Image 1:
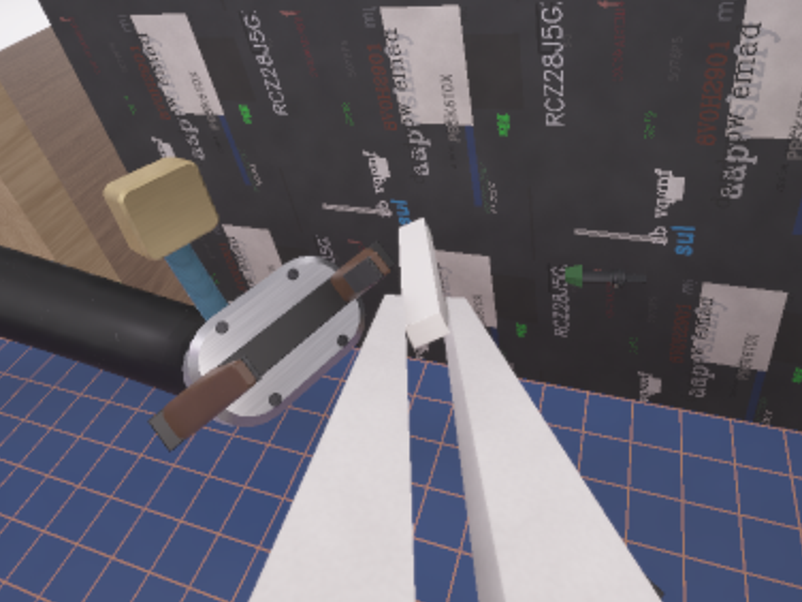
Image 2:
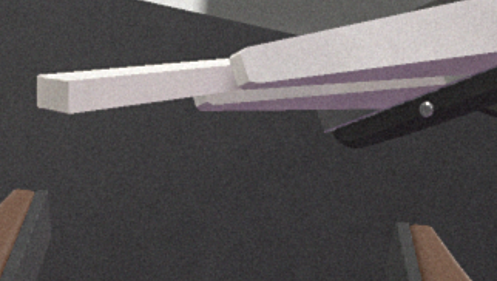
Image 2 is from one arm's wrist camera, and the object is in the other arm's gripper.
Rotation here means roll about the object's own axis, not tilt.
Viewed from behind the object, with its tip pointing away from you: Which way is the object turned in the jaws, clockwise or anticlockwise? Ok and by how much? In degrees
27 degrees anticlockwise
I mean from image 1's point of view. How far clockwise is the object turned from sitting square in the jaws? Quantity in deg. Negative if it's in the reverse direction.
-27
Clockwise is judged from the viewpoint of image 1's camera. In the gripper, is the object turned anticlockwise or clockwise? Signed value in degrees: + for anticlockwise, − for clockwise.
27
